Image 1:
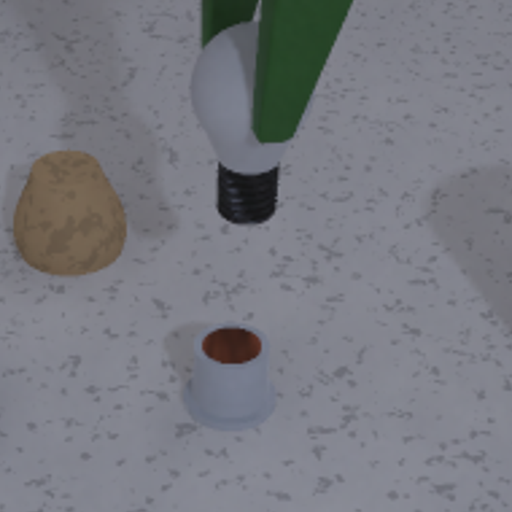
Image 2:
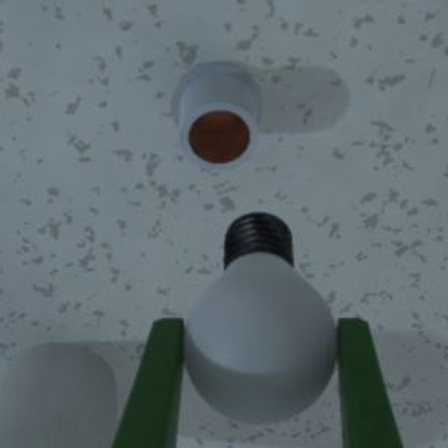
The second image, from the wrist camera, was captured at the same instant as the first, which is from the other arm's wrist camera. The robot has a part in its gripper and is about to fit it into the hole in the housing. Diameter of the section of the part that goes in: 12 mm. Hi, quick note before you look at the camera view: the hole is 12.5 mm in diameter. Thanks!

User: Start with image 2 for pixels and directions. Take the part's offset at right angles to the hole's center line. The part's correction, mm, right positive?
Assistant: -5.5 mm
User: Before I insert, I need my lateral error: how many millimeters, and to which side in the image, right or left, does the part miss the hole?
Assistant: 5.5 mm, right
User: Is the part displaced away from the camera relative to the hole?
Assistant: Yes
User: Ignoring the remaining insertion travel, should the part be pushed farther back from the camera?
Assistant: No.
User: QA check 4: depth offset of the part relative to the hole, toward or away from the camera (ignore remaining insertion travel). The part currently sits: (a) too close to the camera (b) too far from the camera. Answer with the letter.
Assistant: b
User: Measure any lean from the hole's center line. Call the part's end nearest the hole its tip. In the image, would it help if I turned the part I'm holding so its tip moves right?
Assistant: No
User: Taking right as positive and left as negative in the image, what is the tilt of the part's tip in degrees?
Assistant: 3°
